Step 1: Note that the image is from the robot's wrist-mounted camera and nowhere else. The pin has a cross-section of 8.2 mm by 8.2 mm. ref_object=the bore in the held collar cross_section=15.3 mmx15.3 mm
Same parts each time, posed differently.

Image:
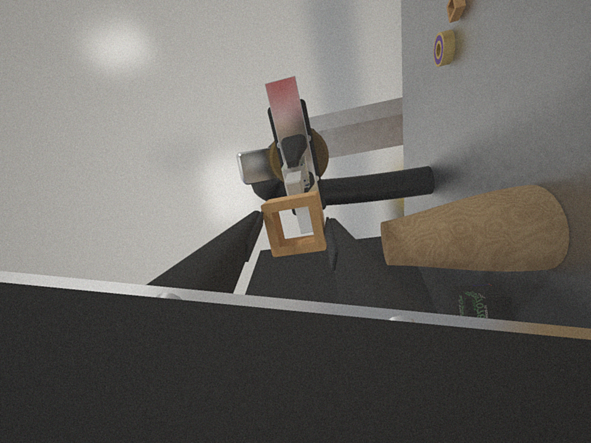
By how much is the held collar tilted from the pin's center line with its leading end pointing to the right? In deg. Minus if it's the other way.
8.3
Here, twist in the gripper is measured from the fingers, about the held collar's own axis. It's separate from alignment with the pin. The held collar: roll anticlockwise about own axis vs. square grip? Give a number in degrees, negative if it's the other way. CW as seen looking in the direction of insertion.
17.6
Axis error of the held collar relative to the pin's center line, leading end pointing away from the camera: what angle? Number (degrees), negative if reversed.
4.0
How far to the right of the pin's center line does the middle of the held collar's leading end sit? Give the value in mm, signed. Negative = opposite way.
3
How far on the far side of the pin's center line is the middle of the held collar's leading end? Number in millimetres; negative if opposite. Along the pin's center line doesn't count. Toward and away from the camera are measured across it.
10
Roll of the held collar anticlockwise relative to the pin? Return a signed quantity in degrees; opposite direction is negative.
-0.6
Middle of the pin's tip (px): [294, 189]

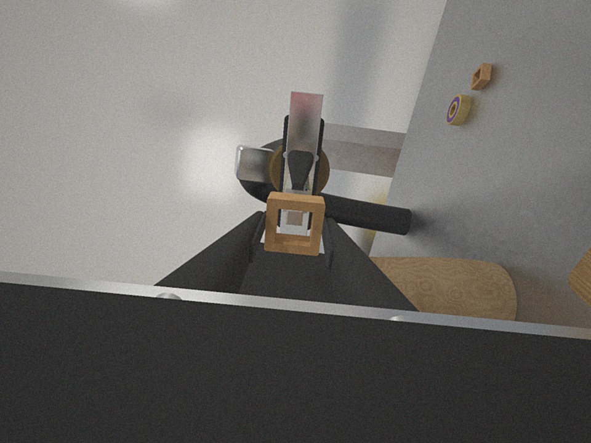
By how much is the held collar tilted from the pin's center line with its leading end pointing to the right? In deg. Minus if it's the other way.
0.1
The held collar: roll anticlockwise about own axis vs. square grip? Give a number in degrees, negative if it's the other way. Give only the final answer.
0.0
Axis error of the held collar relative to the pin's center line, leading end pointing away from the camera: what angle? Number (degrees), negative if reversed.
-0.2
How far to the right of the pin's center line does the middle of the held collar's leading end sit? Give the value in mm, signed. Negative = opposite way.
0
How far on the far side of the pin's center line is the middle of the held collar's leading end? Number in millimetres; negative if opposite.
-2
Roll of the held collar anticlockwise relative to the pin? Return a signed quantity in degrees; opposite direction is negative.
0.0
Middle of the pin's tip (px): [294, 217]

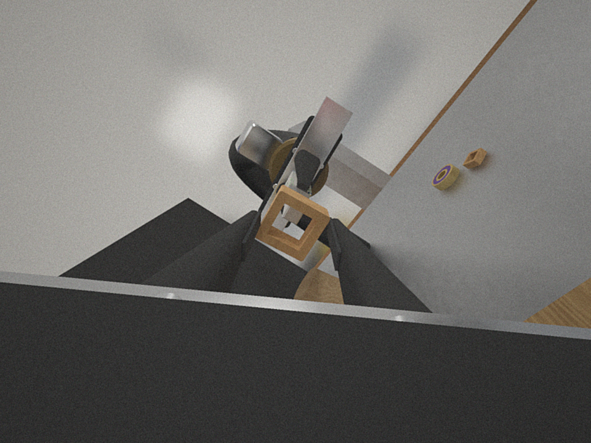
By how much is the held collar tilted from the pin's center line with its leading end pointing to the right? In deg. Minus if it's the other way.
-0.5
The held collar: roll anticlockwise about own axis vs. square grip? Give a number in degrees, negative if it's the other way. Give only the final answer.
-24.2
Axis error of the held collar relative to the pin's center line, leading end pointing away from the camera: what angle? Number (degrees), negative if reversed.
0.0
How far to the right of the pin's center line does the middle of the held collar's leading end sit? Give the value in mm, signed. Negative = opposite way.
0
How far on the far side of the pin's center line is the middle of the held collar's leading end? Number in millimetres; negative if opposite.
-2
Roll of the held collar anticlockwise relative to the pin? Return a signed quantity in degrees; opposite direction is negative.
0.0
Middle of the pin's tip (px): [293, 214]
